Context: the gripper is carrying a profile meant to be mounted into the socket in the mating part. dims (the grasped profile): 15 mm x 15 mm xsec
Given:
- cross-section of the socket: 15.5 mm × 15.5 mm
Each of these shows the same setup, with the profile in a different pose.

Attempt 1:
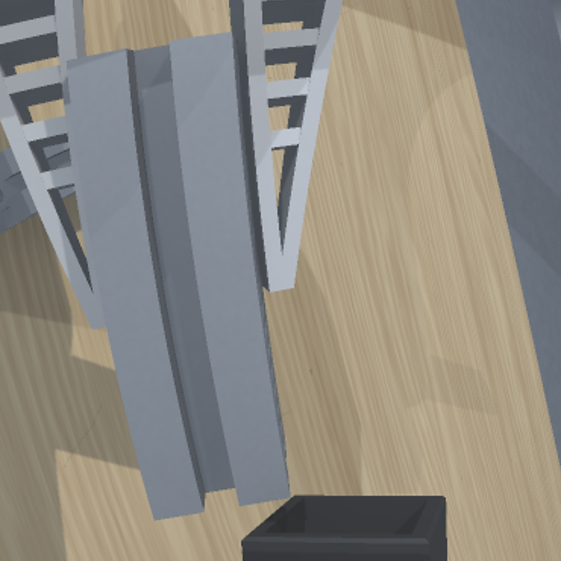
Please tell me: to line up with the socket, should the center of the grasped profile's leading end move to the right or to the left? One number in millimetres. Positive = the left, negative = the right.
-14.2
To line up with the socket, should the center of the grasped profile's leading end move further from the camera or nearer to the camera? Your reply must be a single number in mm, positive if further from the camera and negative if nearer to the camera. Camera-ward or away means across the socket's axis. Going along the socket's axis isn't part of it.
-4.7
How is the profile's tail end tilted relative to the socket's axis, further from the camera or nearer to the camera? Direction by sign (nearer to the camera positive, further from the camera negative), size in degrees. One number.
17
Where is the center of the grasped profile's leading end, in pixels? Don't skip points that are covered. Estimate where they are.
(223, 476)

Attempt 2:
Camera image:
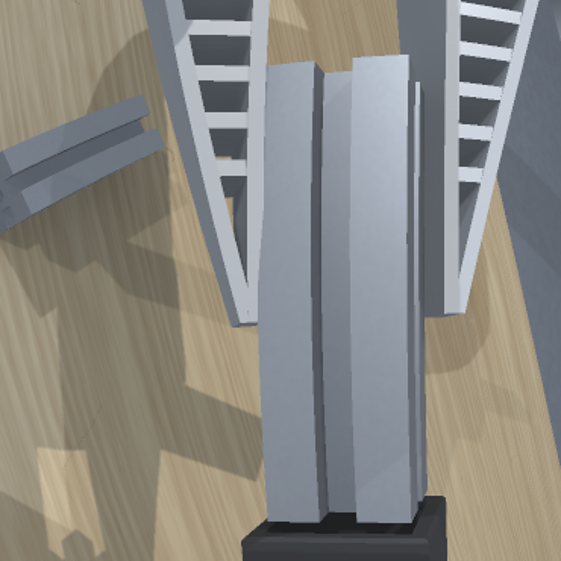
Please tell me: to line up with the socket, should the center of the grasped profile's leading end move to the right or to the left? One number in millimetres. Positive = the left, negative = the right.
0.2
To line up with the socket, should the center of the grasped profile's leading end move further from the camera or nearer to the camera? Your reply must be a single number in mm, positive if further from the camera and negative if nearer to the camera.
-0.1
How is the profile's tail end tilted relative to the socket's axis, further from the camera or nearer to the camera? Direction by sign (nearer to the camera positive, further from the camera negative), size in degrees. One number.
0
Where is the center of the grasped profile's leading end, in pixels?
(352, 504)

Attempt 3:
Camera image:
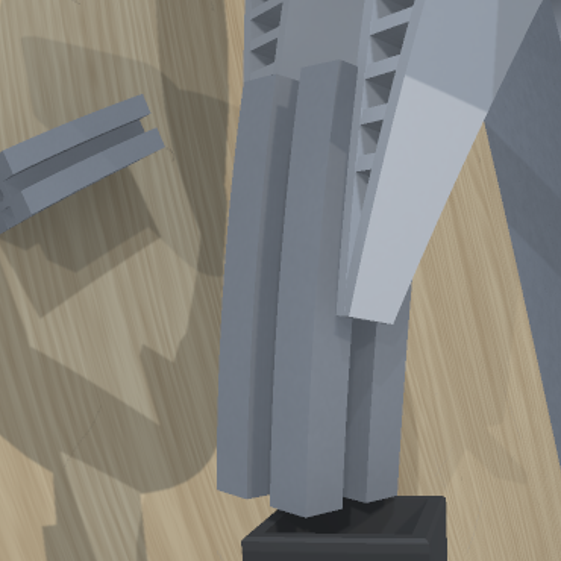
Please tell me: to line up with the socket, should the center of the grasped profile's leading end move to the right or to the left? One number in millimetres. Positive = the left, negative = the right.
-5.0
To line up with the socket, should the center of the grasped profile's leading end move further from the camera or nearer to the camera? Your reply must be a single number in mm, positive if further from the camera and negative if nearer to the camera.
-4.9
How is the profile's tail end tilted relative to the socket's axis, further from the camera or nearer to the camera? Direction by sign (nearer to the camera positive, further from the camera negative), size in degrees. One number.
1
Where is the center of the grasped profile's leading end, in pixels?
(306, 492)

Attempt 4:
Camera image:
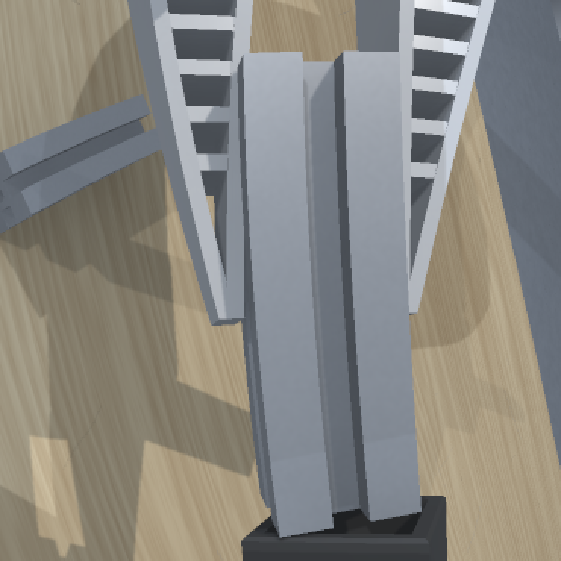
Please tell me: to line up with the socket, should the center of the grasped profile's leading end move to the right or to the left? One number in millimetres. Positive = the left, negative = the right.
-1.7
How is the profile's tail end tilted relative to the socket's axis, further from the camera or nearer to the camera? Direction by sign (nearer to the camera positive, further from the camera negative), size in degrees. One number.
6
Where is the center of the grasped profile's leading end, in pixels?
(335, 502)

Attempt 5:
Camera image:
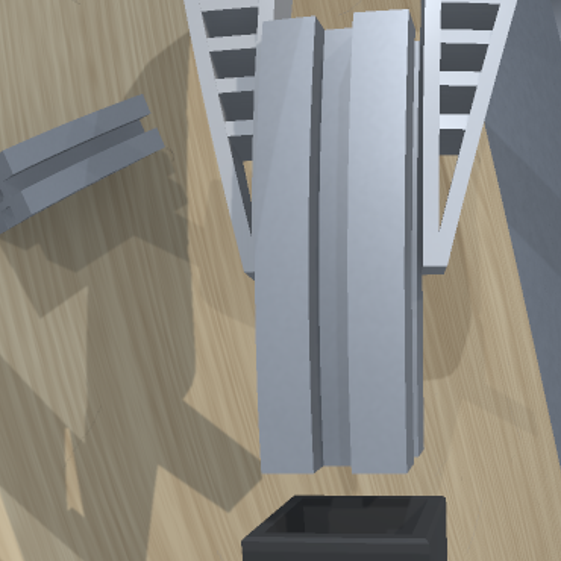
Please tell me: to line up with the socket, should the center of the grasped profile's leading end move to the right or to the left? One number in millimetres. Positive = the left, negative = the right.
-0.1
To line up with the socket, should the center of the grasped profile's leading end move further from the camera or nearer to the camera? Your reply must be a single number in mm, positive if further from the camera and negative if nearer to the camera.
0.1
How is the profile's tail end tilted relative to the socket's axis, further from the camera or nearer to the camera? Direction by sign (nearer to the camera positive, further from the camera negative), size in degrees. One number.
0
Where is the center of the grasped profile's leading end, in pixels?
(348, 460)

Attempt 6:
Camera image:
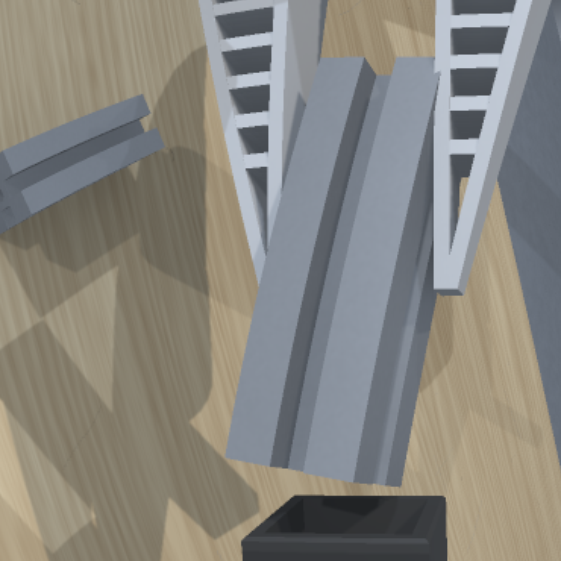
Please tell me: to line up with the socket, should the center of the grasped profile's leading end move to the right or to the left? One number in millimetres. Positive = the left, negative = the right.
-3.7
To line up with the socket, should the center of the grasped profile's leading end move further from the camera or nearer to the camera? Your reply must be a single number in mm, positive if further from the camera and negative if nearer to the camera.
-1.0
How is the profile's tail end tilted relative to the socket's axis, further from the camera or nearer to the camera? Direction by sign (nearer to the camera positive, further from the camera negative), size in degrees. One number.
-10
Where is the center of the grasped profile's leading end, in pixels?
(316, 473)
